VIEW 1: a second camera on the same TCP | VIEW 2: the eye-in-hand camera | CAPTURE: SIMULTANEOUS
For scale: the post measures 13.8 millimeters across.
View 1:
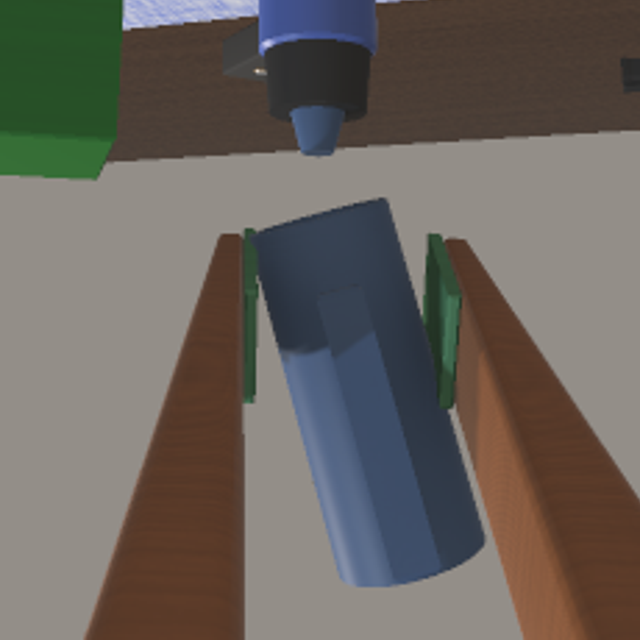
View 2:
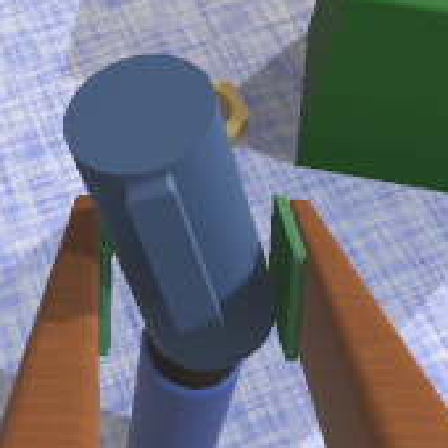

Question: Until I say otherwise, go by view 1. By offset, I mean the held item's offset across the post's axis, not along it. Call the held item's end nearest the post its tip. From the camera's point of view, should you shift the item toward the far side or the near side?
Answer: The far side
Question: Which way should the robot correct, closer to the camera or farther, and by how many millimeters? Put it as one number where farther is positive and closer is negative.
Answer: +4.0 mm
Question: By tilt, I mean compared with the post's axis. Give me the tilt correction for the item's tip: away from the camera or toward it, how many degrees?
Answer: Away from the camera, 11.9°
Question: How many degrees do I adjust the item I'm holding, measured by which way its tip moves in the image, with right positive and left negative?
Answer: 15.7°
